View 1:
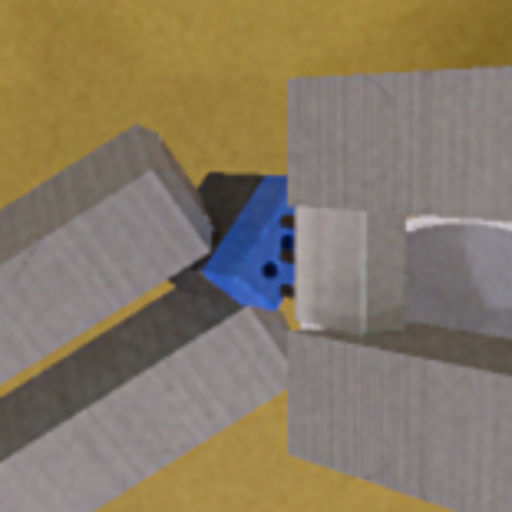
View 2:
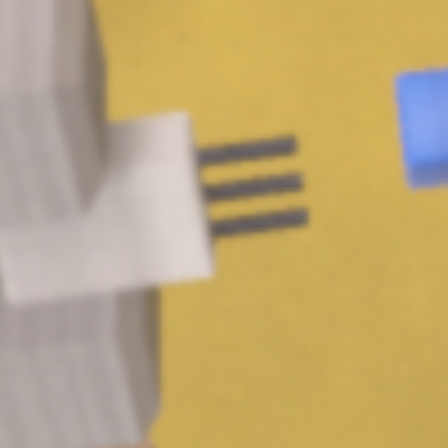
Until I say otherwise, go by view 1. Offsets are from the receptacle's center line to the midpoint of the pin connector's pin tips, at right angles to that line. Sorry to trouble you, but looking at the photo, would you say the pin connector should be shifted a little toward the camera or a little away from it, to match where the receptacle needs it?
away

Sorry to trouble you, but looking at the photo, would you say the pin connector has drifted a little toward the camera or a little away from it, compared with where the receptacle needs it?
toward

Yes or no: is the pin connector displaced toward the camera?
Yes

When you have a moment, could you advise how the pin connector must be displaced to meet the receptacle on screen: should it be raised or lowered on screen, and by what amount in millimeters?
Raised, 1 mm

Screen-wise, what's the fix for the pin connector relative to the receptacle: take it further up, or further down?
Take it further up on the screen.

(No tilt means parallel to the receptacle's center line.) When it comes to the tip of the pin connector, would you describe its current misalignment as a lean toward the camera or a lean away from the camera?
Away

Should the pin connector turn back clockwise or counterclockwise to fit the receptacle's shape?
clockwise

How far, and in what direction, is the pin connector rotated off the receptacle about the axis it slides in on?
37 degrees counterclockwise

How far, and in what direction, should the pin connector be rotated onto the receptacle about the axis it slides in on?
37 degrees clockwise
